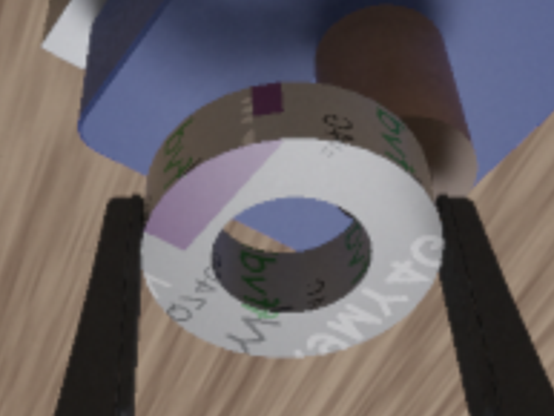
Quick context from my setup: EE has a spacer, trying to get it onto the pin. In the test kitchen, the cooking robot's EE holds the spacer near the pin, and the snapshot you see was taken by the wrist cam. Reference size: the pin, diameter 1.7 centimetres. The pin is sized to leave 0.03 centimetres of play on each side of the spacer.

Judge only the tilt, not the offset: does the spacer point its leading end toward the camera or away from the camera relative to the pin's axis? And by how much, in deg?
0°
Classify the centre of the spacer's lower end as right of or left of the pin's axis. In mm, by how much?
Left, 13.4 mm
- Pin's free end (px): [402, 175]
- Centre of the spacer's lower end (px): [286, 197]
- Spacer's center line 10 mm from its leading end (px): [291, 257]
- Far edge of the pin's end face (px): [407, 229]
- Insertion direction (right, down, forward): [0.00, -0.68, 0.74]
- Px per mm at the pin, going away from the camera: 6.6
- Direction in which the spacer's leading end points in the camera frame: [0.00, -0.68, 0.74]
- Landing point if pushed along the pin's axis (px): [286, 191]
